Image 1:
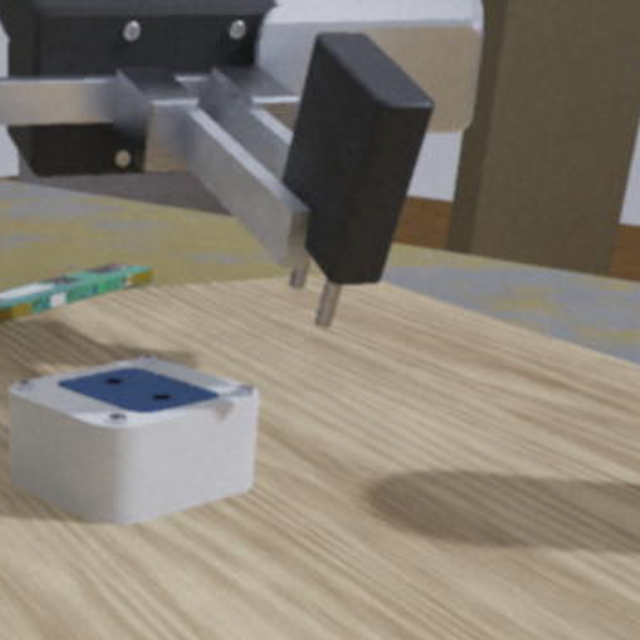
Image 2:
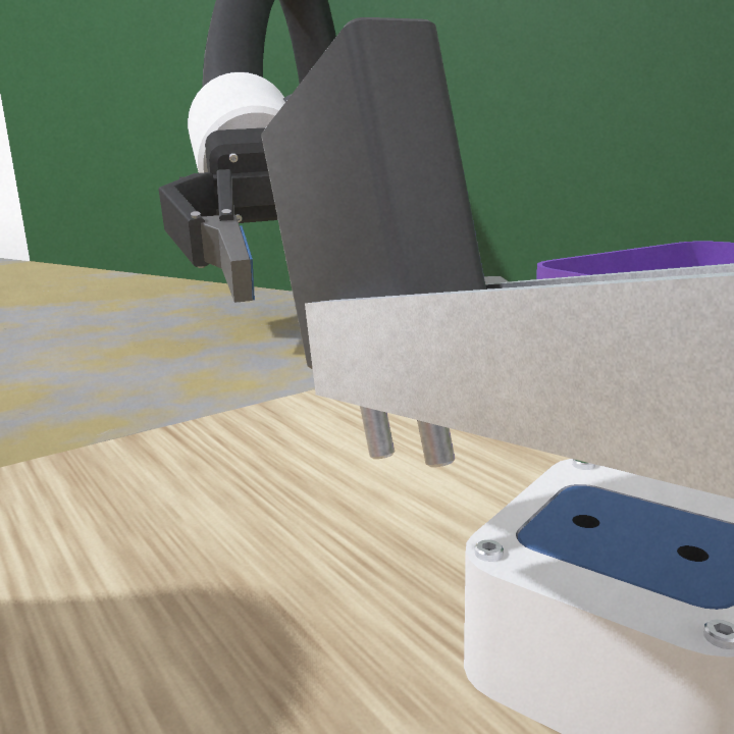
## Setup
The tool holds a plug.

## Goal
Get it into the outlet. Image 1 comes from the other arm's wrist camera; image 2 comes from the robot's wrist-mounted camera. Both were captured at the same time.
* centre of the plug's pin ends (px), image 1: (309, 305)
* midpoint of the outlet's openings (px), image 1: (137, 389)
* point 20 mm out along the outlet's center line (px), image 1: (140, 311)
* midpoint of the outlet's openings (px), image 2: (636, 536)
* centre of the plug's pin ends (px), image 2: (409, 460)
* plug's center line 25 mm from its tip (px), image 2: (378, 303)
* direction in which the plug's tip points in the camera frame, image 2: [0.19, 0.98, 0.03]
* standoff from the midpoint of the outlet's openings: 22 mm
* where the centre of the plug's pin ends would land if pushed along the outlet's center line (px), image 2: (411, 579)
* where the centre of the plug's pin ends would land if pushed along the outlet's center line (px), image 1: (301, 389)
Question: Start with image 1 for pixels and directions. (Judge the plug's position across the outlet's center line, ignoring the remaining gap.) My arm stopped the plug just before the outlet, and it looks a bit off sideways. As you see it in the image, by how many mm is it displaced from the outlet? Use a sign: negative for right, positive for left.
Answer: -43 mm
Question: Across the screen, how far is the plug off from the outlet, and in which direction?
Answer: 43 mm to the right
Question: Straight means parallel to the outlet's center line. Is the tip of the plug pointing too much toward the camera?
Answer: No
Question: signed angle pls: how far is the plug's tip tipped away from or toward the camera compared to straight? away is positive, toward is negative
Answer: +16.7°
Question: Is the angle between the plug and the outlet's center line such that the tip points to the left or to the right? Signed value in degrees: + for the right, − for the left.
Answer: -7.7
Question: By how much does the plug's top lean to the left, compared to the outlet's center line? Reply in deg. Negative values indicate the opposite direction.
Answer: -7.7
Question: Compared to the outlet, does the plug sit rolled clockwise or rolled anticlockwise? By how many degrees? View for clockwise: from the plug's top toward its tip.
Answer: 24.6 deg clockwise
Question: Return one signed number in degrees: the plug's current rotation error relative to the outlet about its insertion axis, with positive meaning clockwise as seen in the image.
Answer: 24.6
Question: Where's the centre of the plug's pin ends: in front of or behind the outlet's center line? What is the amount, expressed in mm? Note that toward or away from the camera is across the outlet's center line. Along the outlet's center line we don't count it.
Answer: 7 mm behind
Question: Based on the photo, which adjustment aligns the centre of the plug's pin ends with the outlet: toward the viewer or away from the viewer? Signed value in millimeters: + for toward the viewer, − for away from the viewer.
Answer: +7
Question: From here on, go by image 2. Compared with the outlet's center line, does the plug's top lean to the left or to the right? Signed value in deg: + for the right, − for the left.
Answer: -12.9
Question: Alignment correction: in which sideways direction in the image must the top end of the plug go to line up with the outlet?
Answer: Right
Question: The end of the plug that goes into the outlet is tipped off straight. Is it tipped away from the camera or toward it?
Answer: toward
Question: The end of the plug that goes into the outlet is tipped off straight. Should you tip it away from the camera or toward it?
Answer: away
